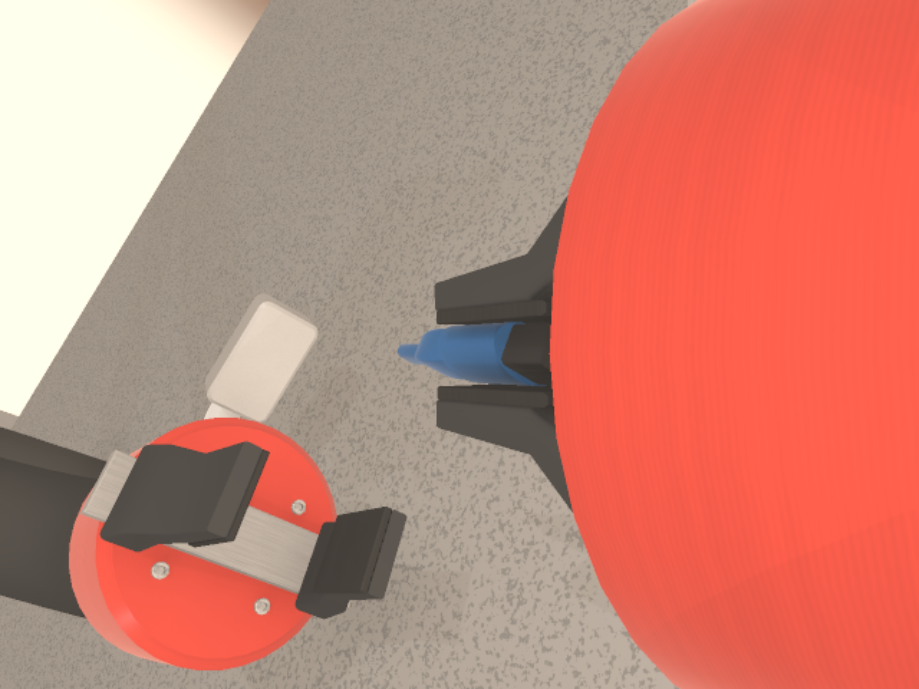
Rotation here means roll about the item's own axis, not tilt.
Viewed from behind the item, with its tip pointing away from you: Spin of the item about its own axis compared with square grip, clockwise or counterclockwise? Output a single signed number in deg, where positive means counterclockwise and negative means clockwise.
-25

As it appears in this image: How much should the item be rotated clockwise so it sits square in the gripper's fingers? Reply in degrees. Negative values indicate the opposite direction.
-25
